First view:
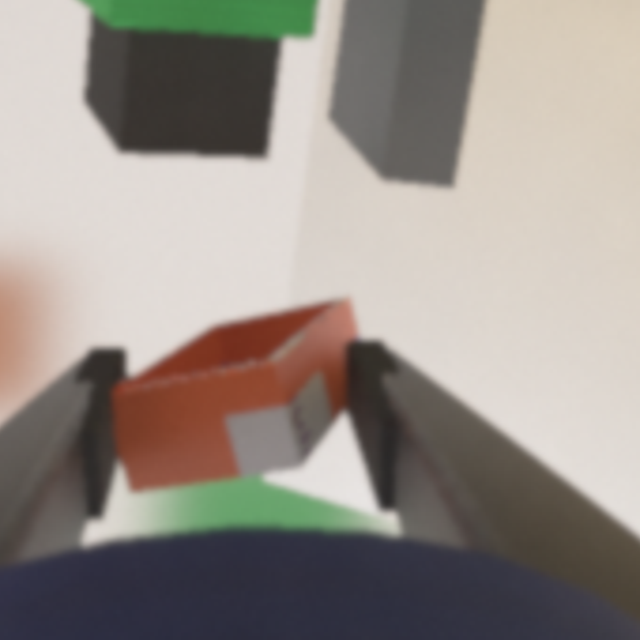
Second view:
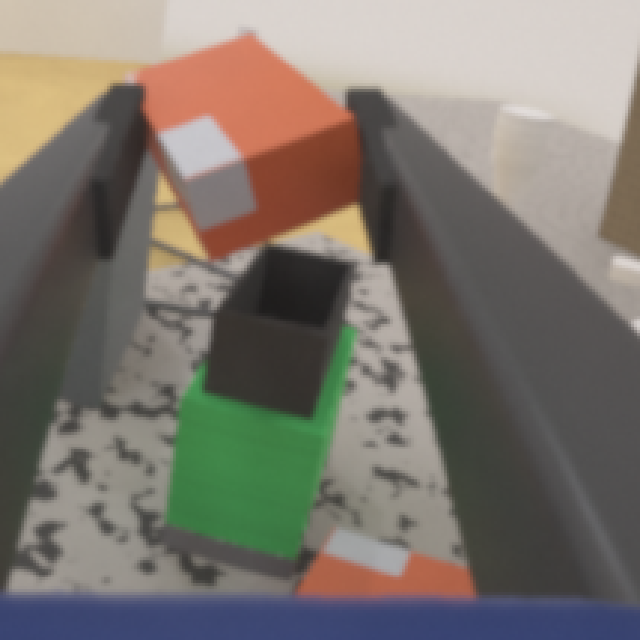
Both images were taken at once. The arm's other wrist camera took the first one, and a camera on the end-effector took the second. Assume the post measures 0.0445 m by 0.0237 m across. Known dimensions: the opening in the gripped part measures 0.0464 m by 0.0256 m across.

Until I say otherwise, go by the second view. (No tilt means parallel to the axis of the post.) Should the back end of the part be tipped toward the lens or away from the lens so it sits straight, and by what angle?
Away from the lens, 16.8°

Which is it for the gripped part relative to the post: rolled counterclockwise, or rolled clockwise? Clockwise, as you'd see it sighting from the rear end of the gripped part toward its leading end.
Counterclockwise

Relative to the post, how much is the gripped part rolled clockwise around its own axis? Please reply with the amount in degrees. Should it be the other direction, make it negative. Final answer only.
-33.9

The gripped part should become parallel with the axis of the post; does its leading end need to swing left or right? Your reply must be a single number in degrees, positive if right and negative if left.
-19.2

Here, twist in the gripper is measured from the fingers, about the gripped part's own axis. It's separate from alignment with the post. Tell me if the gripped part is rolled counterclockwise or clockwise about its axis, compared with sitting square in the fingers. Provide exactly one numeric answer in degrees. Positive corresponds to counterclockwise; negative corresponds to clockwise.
19.7

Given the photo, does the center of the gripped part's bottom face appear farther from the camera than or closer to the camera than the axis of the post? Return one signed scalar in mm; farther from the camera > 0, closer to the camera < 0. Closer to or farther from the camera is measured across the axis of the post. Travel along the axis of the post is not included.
-20.8

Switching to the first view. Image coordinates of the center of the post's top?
(166, 126)

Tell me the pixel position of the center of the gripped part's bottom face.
(237, 339)

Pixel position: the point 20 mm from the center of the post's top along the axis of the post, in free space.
(156, 235)

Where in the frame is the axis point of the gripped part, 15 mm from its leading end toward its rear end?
(260, 424)

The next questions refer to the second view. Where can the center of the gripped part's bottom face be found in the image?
(243, 169)

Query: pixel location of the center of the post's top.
(293, 284)

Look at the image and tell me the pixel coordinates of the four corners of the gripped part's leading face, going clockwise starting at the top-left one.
(144, 143), (266, 100), (369, 201), (210, 264)

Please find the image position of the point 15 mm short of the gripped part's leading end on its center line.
(225, 98)

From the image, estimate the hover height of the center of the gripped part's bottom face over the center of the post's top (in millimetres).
30.6 mm

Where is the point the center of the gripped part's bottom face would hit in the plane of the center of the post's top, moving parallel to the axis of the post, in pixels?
(221, 314)

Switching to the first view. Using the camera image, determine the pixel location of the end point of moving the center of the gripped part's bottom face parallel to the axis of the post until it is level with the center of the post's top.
(259, 160)
